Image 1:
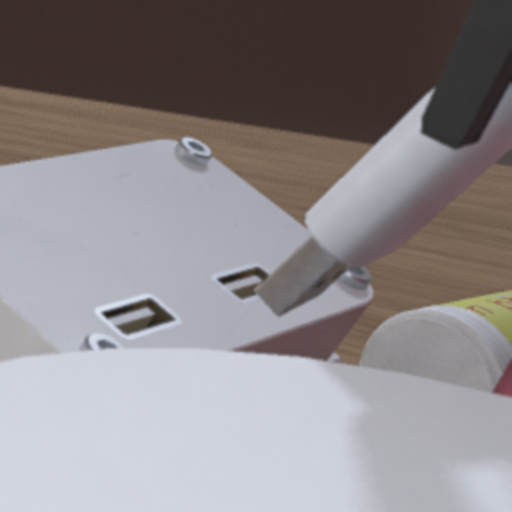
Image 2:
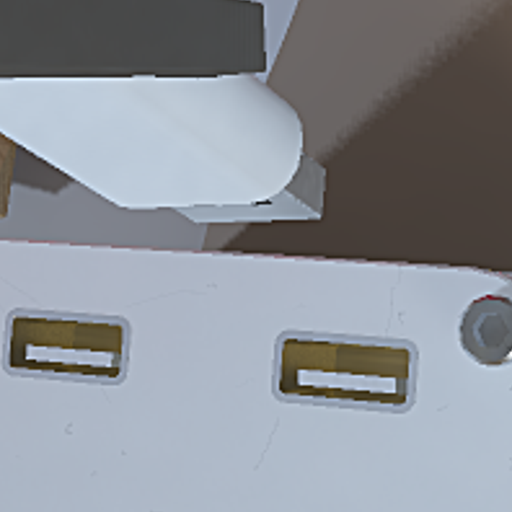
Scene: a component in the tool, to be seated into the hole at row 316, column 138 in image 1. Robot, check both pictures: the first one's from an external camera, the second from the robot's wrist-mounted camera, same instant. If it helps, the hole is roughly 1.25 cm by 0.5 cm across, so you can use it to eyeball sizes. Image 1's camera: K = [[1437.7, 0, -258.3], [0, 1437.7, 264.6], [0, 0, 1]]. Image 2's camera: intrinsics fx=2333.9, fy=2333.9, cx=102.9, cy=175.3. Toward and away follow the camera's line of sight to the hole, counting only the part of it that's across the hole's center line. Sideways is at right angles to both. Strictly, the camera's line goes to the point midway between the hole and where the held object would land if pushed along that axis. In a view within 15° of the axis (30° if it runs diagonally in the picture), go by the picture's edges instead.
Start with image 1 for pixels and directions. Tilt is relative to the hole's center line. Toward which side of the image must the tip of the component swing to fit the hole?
Right
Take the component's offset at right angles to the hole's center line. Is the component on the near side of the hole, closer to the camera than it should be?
Yes
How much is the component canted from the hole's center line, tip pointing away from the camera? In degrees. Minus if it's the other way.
3.9
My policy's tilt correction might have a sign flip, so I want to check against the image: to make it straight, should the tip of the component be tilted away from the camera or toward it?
The tip should be tilted toward the camera.
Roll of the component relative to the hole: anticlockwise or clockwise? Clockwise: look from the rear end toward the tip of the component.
anticlockwise
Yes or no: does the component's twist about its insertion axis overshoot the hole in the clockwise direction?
No
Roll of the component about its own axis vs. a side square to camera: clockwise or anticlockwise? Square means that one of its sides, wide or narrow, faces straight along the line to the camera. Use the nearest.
clockwise
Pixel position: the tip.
x=286, y=293
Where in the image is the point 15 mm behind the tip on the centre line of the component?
x=369, y=216
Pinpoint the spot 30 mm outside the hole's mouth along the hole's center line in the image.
x=250, y=137
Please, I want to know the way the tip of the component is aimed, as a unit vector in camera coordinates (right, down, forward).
[-0.42, 0.64, 0.64]
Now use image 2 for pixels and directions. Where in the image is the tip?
x=260, y=196
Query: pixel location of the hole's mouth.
x=343, y=371
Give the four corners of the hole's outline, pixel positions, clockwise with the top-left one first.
x=283, y=338, x=410, y=348, x=406, y=405, x=278, y=393
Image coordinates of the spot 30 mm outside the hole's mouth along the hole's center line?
x=191, y=356
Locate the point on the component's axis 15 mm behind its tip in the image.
x=183, y=142
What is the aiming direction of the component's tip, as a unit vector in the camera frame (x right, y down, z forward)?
[0.47, 0.30, 0.83]
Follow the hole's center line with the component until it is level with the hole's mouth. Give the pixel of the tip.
x=333, y=213
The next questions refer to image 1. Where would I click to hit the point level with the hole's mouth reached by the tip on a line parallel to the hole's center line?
x=225, y=381
